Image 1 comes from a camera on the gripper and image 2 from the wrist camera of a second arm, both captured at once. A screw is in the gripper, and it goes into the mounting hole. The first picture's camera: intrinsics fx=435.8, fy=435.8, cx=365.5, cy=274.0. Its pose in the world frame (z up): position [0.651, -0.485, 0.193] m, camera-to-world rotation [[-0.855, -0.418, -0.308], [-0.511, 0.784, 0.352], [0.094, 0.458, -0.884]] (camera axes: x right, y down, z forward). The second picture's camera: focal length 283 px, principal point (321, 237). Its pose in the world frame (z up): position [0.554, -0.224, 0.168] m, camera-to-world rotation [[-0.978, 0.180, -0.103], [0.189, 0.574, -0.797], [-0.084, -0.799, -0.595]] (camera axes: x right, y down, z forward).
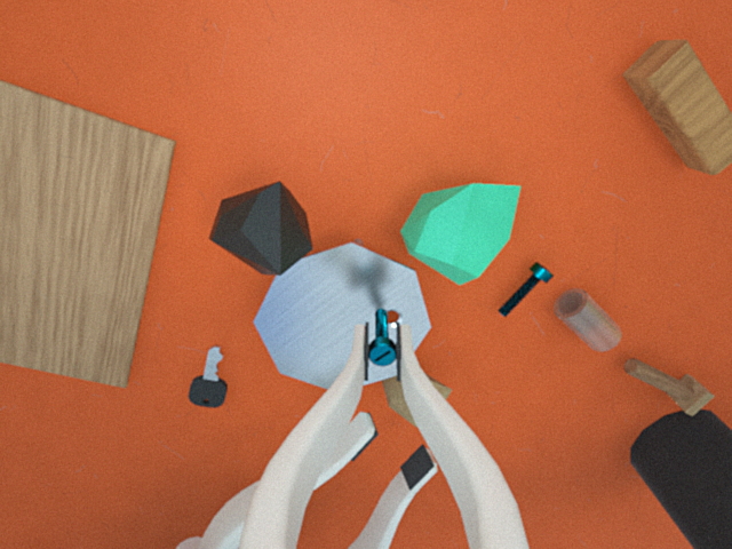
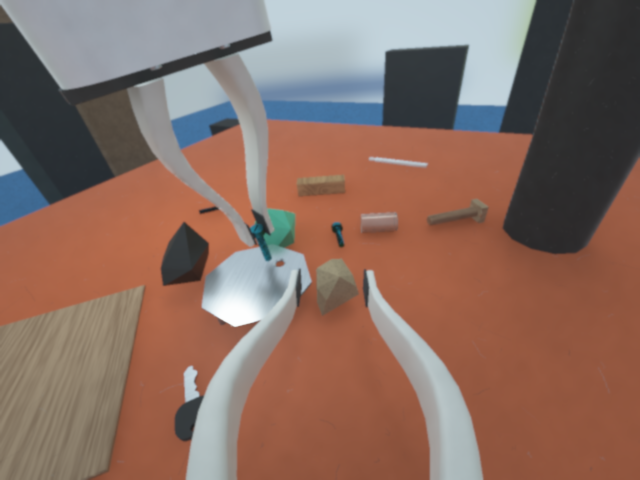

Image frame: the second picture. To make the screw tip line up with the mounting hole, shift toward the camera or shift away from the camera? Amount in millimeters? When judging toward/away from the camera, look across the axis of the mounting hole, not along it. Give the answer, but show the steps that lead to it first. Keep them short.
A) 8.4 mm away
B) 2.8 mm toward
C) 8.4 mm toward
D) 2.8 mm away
The second picture: tip at (268, 259), mounting hole at (279, 262)
The first picture: tip at (381, 313), mounting hole at (392, 318)
Let g be the gap along the axis, d the offset away from the second picture's camera, and s the offset to the right in the second picture
s ≈ -7.9 mm
In the second picture it looks 5.0 mm out along the axis: 0.77 g + 0.64 d + 0.01 s = 5.0
In the first picture it looks -3.6 mm out along the axis: 0.56 g - 0.64 d + 0.53 s = -3.6
Solving: g = 4.3 mm, d = 2.8 mm
Answer: B
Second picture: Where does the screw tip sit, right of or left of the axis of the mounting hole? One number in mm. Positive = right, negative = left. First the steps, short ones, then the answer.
Tip at (268, 259), mounting hole at (279, 262)
Gap along the axis ≈ 4.2 mm
Pushed straight in, it lands at (269, 262)
Its miss has a component of 9.9 px left
Scale that way ≈ 1.25 px/mm
Offset = 9.9 / 1.25 = 7.9 mm
Answer: -7.9
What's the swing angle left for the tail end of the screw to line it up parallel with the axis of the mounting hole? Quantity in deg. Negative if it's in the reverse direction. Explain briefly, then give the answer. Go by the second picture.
Tip at (268, 259)
30 mm back along its center line: (256, 230)
If it were straight, that would be at (260, 228)
The difference has a component of 4.1 px left
At about 1.38 px/mm, that's 4.1 / 1.38 = 3.0 mm
Its tail end leans asin(3.0 / 30) = 6° that way, so its tip points right
Answer: -6
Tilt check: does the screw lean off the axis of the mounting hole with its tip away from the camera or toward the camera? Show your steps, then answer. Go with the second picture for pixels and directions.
Tip at (268, 259)
30 mm back along its center line: (256, 230)
If it were straight, that would be at (260, 228)
The difference has a component of 0.9 px toward the camera
At about 0.73 px/mm, that's 0.9 / 0.73 = 1.2 mm
Its tail end leans asin(1.2 / 30) = 2° that way, so its tip points away from the camera
Answer: away
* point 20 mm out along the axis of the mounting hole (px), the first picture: (398, 343)
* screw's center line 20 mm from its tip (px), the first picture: (382, 338)
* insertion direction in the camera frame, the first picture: [-0.09, -0.46, 0.88]
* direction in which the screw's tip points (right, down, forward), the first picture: [0.01, -0.45, 0.89]
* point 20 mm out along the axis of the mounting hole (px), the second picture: (275, 243)
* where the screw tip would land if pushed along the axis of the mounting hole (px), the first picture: (379, 308)
